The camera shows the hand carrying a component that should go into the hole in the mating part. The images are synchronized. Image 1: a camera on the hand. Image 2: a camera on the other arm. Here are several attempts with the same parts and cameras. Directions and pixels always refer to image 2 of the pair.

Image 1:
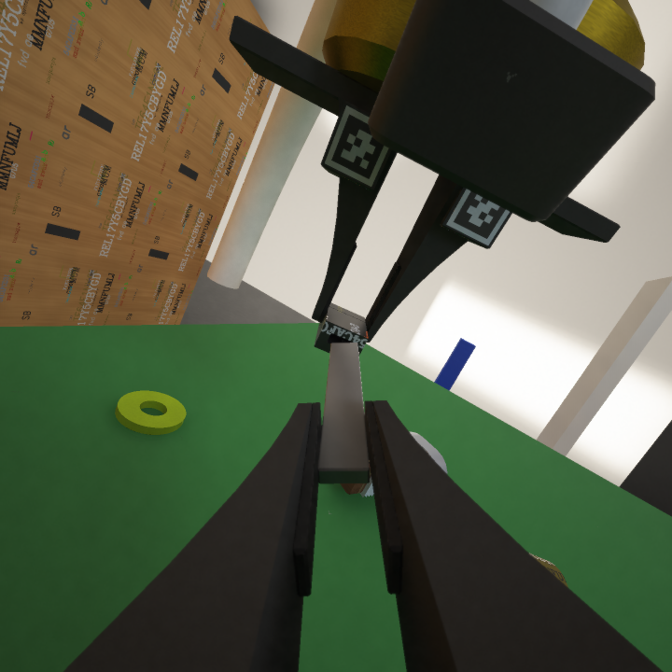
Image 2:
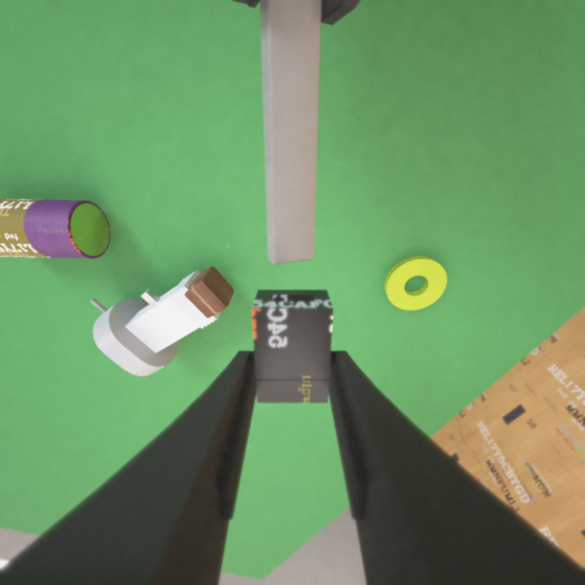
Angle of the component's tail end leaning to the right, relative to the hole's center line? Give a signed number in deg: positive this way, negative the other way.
0
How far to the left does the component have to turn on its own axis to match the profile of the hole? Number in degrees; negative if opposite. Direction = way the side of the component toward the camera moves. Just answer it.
+26
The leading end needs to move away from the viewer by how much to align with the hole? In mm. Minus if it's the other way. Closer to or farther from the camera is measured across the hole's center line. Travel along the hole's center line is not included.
+2.6
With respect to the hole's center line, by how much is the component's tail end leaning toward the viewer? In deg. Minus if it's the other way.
0
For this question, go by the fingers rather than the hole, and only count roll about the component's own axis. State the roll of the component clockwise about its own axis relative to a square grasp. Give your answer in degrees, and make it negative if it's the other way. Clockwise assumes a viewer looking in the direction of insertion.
0
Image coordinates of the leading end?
[291, 260]
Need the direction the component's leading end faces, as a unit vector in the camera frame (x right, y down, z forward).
[0.00, 0.93, 0.36]
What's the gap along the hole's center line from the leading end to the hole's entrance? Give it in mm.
9.1 mm

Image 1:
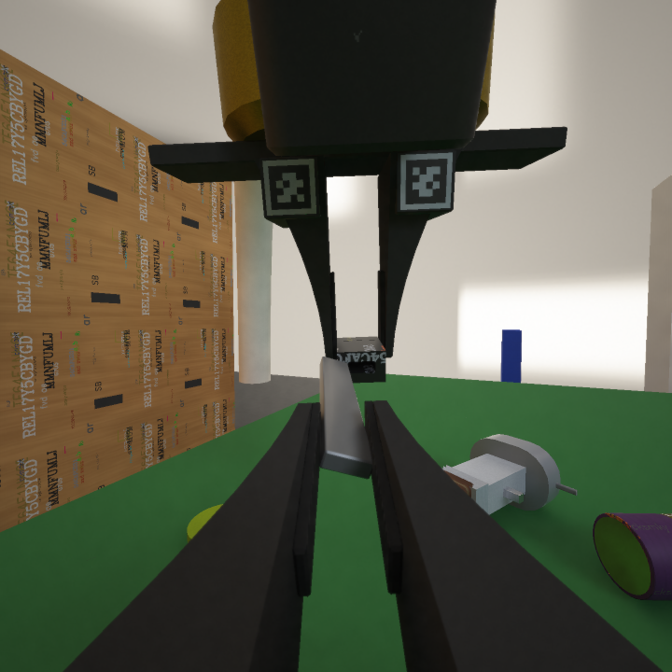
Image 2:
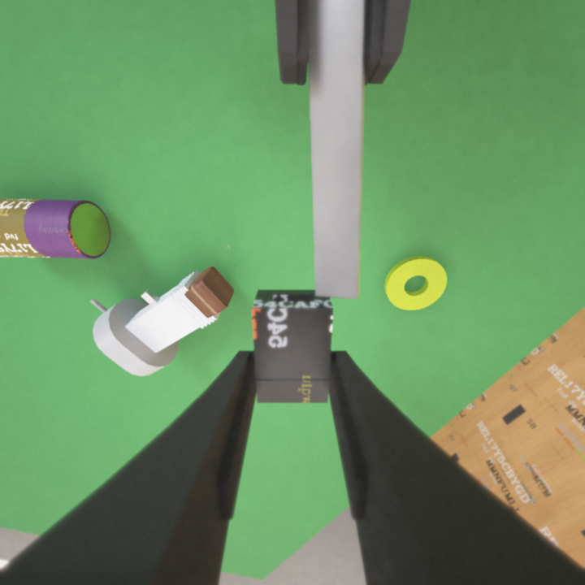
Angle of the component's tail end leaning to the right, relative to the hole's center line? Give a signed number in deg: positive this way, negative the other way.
-3
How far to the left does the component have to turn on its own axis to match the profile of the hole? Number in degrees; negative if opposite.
-20
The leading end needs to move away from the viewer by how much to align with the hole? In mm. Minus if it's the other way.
+1.0
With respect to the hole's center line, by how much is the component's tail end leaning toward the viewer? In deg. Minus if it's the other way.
-2
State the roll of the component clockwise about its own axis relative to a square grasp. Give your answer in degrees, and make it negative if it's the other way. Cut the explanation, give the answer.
+20
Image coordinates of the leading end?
[337, 295]
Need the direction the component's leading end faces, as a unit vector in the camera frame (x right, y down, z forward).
[0.05, 0.94, 0.33]
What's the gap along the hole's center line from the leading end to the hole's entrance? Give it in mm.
1.4 mm
